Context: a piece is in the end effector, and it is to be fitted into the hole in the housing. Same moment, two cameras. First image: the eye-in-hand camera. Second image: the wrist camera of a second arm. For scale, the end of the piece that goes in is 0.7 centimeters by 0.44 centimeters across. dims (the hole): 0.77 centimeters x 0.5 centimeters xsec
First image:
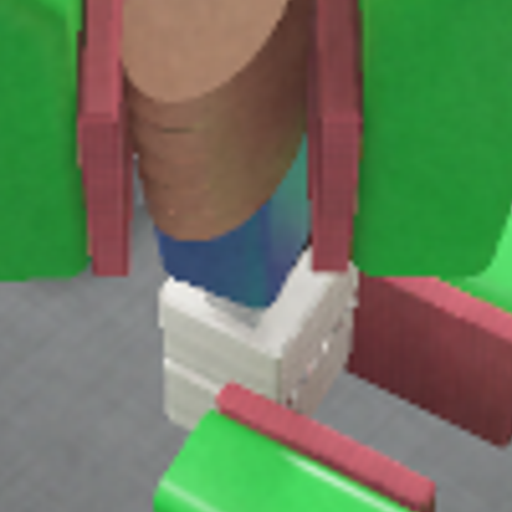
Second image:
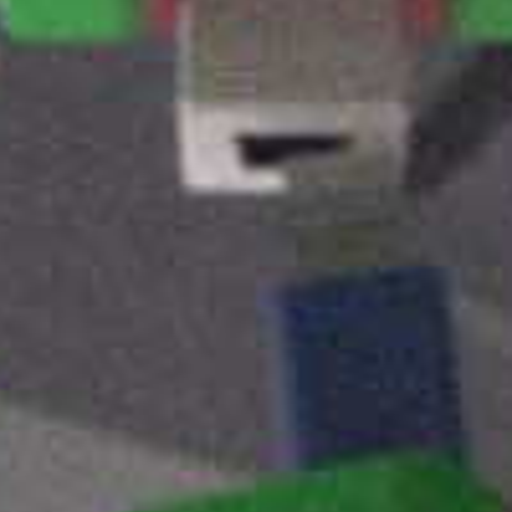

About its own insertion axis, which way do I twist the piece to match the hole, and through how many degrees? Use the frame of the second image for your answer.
Clockwise, through 7 degrees.
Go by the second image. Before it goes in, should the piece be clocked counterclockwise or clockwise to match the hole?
clockwise
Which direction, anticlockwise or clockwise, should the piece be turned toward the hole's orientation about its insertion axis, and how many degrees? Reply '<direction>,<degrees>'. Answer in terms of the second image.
clockwise,7
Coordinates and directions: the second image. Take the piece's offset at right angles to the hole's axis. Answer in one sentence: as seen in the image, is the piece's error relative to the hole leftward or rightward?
Its error is rightward.
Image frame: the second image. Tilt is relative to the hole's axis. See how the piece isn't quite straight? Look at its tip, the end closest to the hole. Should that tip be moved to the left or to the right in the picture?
Right
